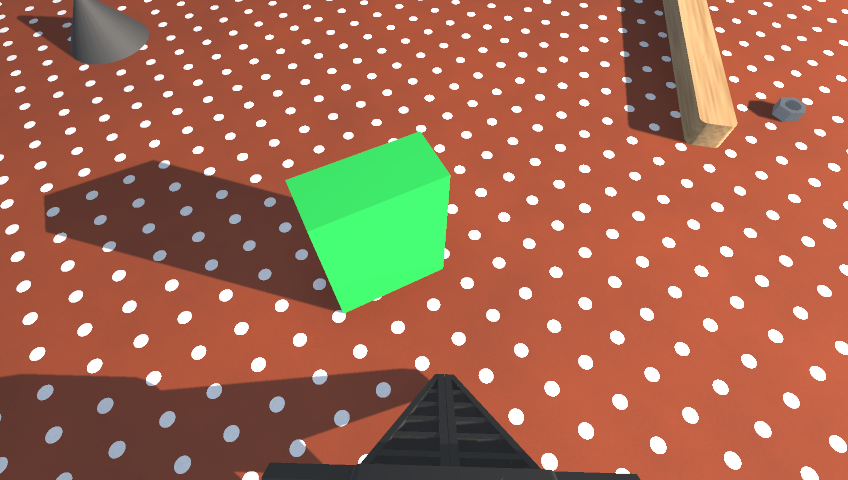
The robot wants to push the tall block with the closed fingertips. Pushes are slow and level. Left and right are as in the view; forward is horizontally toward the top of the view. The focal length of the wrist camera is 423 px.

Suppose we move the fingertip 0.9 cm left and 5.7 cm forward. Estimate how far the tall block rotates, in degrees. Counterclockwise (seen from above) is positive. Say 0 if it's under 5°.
27
